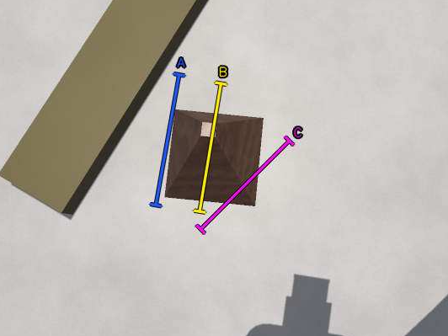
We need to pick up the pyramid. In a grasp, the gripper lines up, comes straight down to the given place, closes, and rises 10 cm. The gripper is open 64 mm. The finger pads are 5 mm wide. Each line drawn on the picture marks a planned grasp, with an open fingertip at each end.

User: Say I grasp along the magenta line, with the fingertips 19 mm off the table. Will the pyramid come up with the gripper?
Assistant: No
